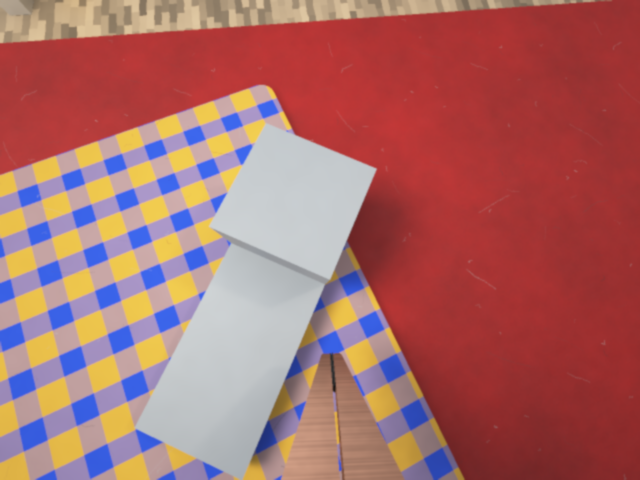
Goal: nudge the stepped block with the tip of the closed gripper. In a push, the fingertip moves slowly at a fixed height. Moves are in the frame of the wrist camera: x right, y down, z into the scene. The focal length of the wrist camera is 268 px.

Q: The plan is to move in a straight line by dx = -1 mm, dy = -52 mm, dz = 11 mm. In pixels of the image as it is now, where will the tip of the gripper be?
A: [327, 239]

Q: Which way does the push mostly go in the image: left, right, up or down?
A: up

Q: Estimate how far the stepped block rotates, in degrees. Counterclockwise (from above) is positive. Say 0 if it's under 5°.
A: 13

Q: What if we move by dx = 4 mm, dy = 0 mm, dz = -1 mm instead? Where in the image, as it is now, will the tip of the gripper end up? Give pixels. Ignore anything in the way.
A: [340, 356]

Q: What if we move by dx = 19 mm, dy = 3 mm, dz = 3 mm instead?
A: [373, 360]

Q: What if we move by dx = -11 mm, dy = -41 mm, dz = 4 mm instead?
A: [306, 263]

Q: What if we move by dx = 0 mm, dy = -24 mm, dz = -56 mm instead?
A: [341, 356]

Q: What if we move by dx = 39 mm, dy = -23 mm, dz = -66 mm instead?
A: [546, 387]

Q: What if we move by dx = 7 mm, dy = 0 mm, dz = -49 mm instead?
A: [365, 438]

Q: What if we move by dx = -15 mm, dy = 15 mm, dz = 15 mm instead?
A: [299, 372]
